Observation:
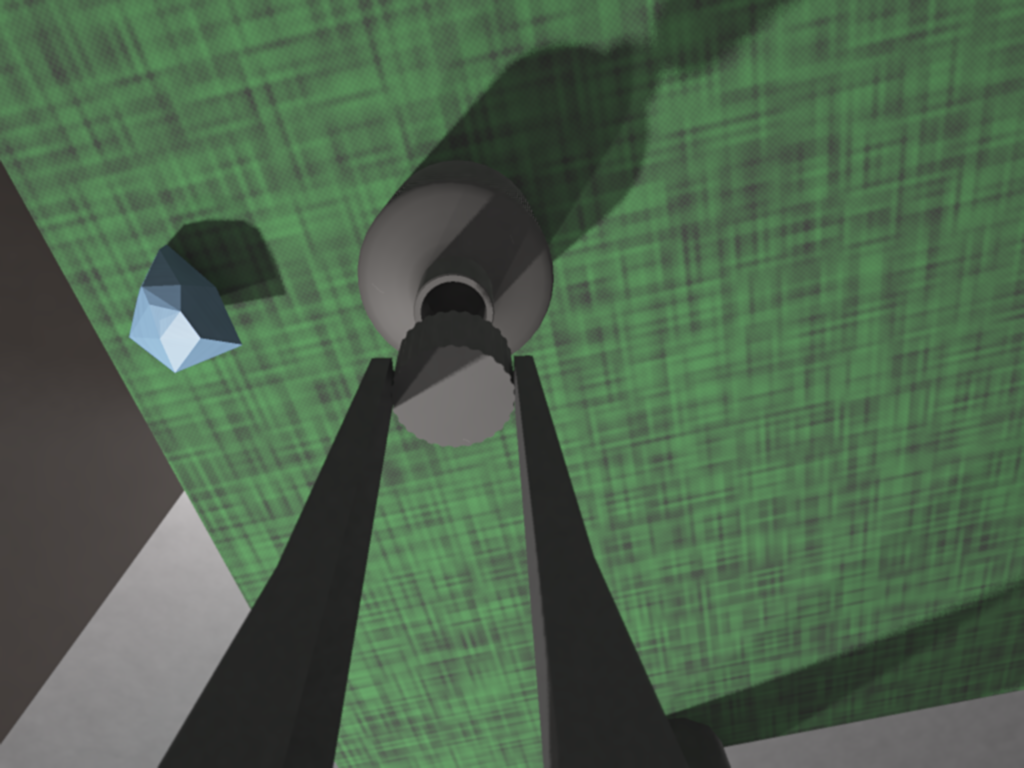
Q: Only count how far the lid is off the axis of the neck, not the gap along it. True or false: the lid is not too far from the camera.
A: False
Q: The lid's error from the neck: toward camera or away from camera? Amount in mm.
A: Away from camera, 3.3 mm.
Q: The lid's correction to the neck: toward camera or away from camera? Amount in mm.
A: Toward camera, 3.3 mm.
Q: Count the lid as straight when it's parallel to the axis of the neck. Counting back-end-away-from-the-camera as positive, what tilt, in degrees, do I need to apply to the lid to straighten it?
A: -8 degrees
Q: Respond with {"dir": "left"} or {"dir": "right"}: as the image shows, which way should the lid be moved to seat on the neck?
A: {"dir": "left"}
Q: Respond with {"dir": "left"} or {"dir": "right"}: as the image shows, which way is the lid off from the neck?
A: {"dir": "right"}
